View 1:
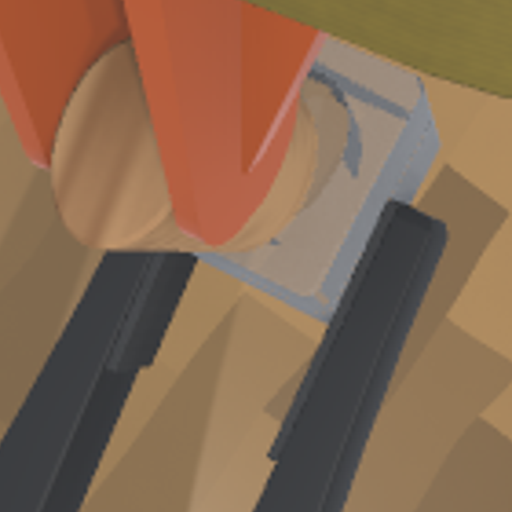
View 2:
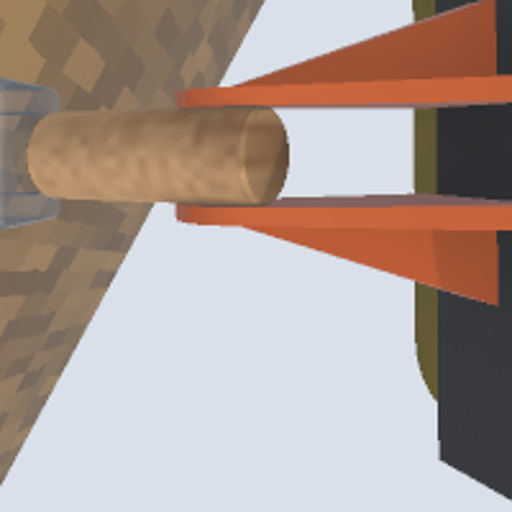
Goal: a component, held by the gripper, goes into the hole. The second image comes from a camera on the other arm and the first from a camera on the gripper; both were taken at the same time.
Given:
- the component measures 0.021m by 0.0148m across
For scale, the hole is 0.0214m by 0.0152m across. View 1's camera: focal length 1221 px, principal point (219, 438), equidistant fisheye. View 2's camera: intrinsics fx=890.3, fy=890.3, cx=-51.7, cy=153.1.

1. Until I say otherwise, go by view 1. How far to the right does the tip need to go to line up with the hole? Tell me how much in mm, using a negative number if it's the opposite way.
2.2
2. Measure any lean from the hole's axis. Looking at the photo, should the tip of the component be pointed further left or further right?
It should be pointed further left.
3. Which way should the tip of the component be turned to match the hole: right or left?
Left
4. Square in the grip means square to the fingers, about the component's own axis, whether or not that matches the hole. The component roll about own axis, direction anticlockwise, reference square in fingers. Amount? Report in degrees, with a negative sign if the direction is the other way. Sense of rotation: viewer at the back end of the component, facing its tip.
0
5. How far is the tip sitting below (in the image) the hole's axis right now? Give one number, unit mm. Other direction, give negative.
4.5
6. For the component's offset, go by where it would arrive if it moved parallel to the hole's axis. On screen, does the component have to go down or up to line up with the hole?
Up
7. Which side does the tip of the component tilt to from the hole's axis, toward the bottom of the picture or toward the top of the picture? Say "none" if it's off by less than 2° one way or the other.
up
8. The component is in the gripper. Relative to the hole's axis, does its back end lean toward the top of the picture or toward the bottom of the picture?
down
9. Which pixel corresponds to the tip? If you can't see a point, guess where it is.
(254, 168)
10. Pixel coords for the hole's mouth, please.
(282, 146)
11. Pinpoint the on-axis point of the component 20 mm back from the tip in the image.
(189, 154)
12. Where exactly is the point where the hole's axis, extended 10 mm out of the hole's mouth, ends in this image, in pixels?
(263, 120)
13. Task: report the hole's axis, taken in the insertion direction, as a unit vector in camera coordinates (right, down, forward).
[0.26, 0.08, 0.96]
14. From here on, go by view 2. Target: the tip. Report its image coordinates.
(57, 155)
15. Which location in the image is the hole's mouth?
(34, 153)
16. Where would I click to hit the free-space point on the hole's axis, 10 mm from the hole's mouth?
(88, 153)
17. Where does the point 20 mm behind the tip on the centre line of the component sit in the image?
(167, 155)
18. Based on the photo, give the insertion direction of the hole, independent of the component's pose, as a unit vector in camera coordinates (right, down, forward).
[-0.91, 0.00, 0.41]
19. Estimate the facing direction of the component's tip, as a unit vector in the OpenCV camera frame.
[-0.79, 0.00, 0.61]
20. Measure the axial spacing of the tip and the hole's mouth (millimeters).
5.9
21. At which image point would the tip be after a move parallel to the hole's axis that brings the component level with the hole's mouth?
(25, 155)
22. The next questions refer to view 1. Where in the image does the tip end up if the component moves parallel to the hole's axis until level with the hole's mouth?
(265, 182)
